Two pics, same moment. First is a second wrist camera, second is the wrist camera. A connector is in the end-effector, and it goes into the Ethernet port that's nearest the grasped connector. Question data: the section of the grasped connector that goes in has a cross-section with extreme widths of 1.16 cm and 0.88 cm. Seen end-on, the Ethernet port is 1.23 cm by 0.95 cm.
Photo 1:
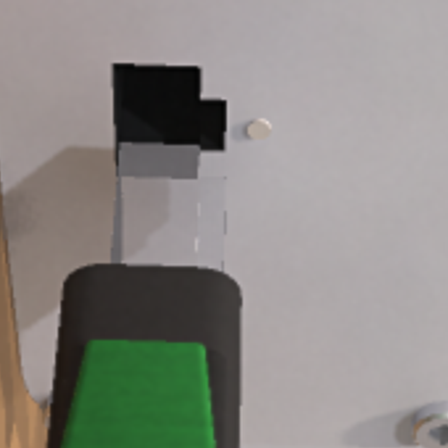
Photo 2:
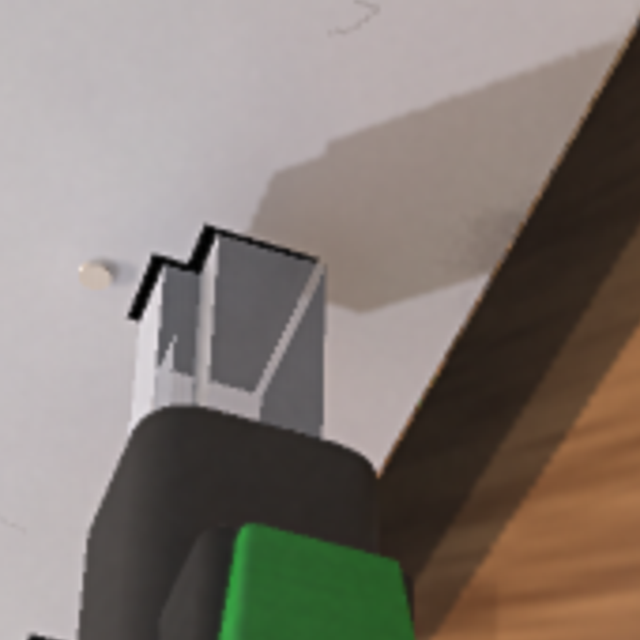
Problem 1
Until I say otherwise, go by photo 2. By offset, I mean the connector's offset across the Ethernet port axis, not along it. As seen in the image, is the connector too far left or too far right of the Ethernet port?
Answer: Too far right
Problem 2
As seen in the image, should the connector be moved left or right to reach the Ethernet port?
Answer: Left
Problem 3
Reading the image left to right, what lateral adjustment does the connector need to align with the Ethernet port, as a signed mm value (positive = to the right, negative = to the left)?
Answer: -1 mm
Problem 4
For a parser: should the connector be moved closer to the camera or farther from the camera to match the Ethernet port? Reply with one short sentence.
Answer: It should be moved farther from the camera.
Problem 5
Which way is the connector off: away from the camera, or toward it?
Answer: toward
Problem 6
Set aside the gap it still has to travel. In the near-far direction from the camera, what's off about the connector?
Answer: It's too near the camera.
